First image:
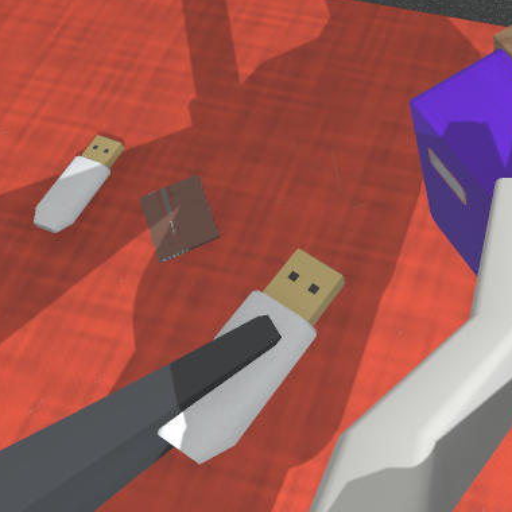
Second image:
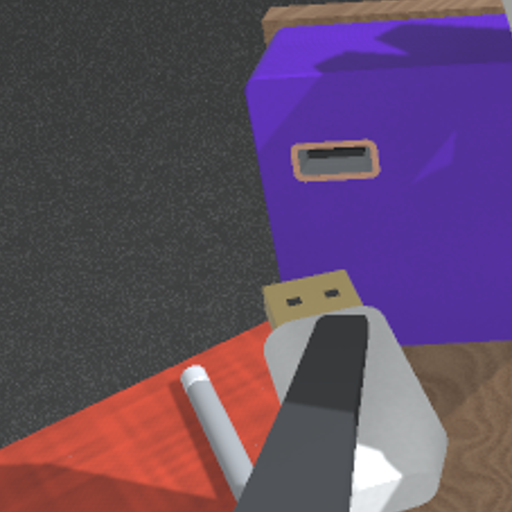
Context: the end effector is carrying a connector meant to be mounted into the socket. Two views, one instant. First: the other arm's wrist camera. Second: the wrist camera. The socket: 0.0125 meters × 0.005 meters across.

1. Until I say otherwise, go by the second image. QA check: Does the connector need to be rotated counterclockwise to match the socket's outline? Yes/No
Yes
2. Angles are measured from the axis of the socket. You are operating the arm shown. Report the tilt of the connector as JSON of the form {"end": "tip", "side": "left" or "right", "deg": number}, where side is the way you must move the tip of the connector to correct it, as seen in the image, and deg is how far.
{"end": "tip", "side": "right", "deg": 21}
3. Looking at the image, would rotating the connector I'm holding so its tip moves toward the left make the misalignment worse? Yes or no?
Yes
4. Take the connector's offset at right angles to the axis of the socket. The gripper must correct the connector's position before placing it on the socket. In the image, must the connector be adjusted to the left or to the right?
To the left
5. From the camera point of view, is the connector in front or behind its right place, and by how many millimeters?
Behind, 4 mm
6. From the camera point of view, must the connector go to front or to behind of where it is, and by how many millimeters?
To front, 4 mm
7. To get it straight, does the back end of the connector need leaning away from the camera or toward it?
Away from the camera
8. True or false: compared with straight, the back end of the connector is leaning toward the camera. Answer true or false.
true
